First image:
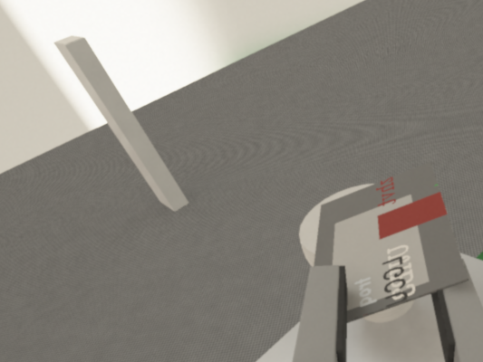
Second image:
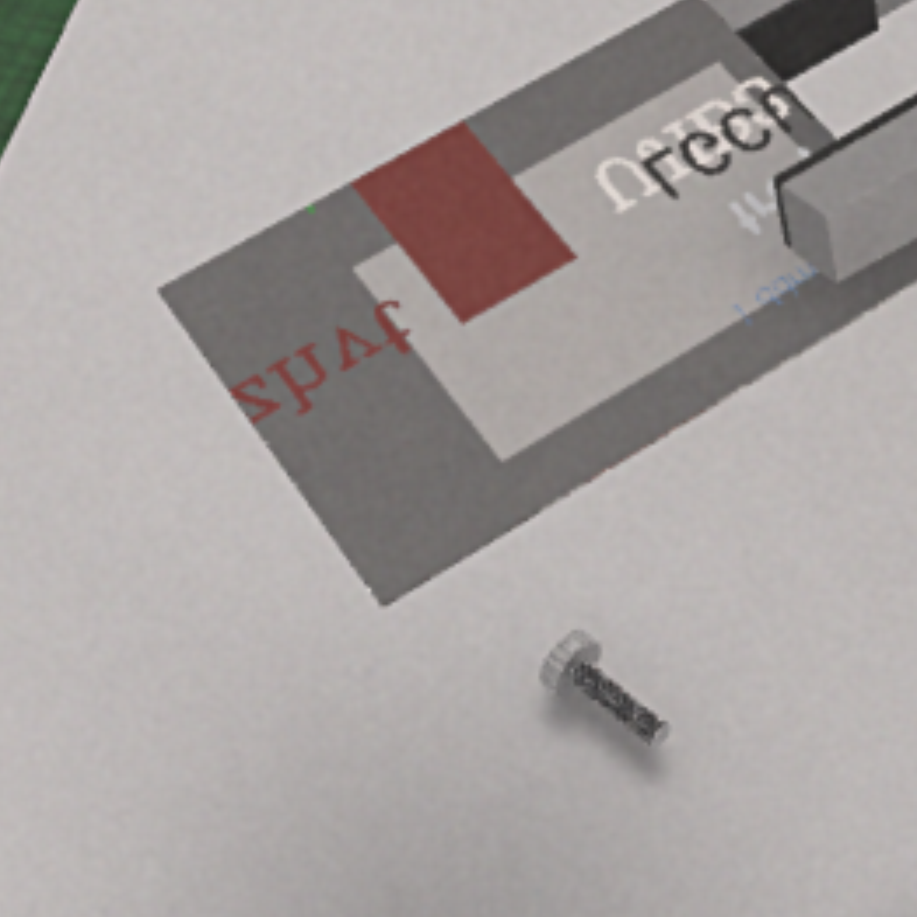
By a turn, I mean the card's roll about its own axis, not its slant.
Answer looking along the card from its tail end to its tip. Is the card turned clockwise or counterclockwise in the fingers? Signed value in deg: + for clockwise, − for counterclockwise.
-21

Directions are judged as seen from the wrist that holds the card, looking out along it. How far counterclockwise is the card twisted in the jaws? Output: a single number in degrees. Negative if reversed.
+21
